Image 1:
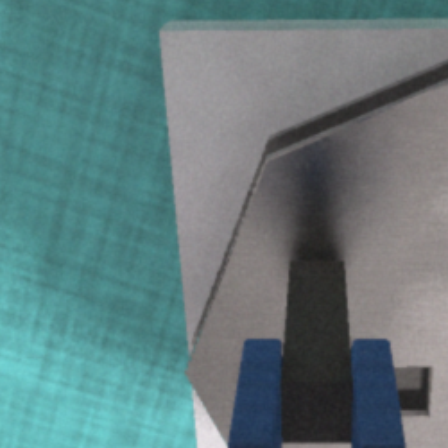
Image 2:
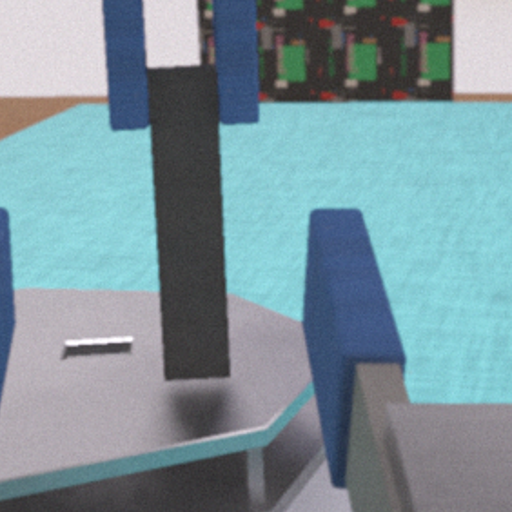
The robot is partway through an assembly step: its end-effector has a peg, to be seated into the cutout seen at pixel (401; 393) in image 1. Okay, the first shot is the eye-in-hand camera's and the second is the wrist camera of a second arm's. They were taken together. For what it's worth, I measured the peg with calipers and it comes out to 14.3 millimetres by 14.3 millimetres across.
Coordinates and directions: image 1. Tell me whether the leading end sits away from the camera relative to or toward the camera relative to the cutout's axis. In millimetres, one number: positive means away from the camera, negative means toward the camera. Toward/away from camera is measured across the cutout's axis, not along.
-37.4

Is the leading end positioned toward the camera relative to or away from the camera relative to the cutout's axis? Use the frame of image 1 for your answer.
Toward

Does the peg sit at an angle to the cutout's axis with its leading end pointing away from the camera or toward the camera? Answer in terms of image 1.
Away

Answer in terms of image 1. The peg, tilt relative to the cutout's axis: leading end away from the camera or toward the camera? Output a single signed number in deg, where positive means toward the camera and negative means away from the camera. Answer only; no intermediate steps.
-2

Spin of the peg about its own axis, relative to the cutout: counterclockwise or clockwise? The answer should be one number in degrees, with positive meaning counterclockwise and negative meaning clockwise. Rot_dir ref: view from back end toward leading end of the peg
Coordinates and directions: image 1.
-1
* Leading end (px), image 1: (317, 286)
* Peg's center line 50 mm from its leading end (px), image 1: (316, 376)
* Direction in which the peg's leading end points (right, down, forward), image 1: [0.00, -0.49, 0.87]
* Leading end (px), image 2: (196, 369)
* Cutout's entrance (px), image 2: (97, 348)
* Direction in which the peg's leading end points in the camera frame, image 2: [0.05, 0.97, 0.24]
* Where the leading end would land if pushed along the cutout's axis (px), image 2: (197, 383)
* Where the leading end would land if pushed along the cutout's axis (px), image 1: (317, 281)
